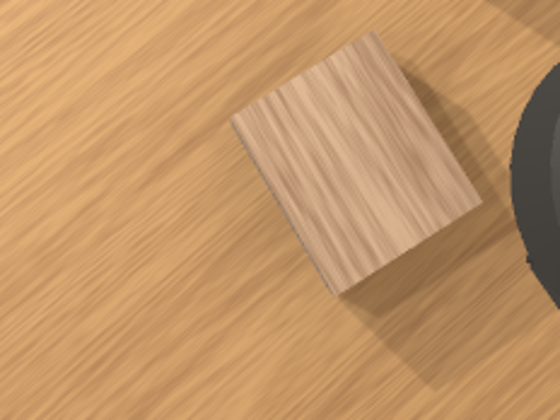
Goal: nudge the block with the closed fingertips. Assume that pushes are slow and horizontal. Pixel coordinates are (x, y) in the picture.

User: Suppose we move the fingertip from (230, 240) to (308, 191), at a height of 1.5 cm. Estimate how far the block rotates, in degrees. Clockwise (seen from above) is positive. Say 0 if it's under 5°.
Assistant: 0

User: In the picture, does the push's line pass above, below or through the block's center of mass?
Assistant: Through it

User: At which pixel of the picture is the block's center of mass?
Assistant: (351, 161)
